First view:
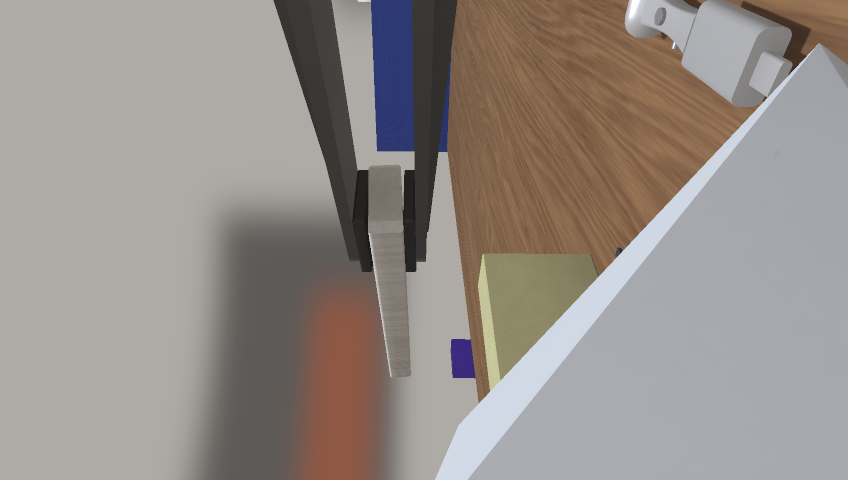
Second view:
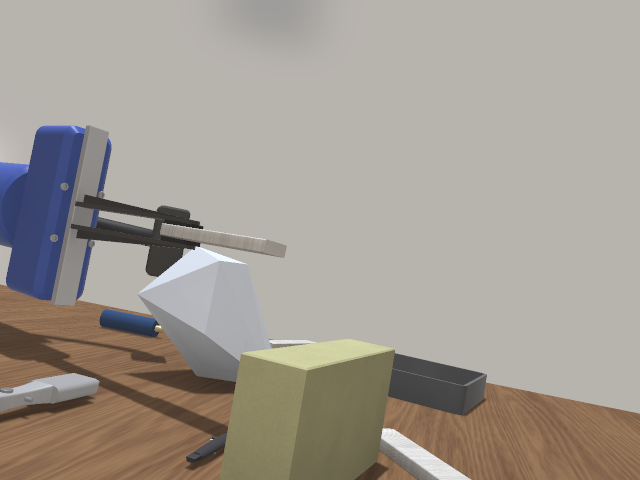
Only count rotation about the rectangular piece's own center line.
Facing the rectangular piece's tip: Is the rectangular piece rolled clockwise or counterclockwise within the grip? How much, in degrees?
clockwise, 3°
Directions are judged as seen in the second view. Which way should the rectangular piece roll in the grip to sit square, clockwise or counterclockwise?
counterclockwise
